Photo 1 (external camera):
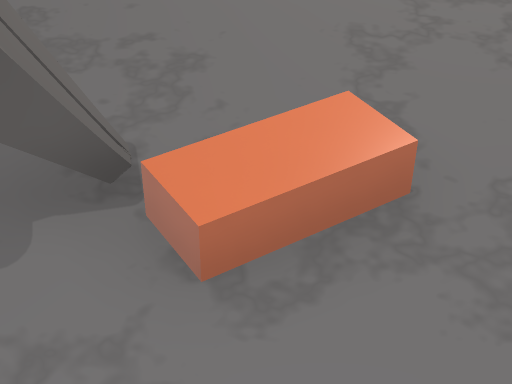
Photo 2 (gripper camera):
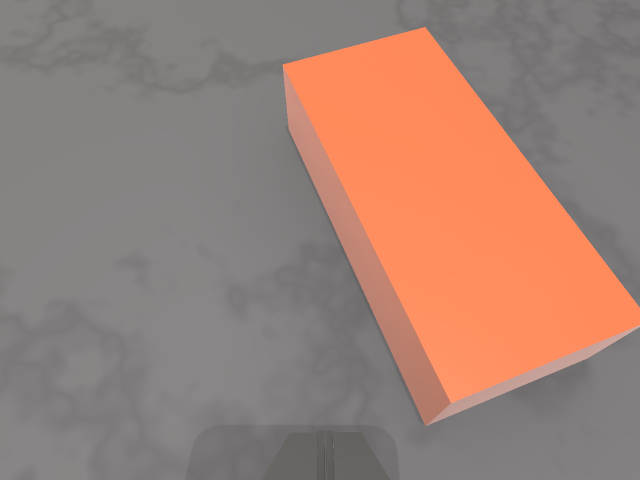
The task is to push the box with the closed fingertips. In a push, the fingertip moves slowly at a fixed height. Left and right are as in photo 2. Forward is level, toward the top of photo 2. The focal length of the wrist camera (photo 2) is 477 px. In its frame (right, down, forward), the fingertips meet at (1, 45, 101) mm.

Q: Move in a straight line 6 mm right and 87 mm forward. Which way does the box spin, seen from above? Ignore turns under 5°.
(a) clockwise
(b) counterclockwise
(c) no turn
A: a

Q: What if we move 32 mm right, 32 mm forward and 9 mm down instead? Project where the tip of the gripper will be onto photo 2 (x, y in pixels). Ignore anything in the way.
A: (448, 323)
